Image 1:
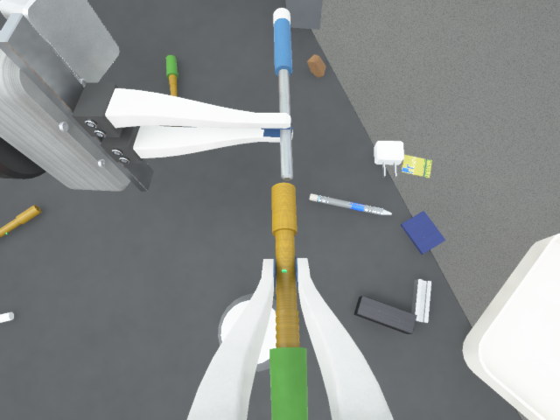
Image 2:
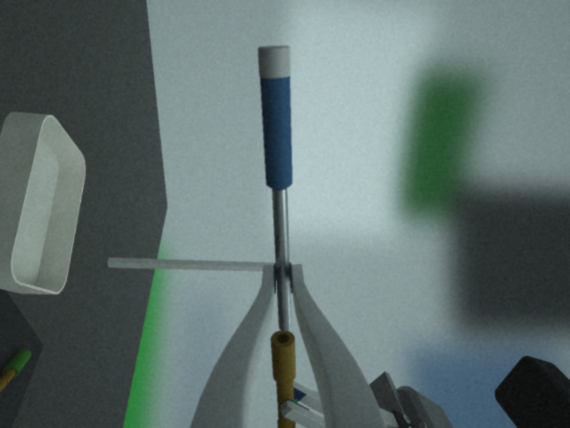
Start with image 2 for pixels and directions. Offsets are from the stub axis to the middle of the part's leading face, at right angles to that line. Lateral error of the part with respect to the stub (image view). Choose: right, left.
Left
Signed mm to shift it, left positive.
-1.3 mm
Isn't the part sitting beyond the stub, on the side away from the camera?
No
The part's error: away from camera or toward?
Toward the camera.
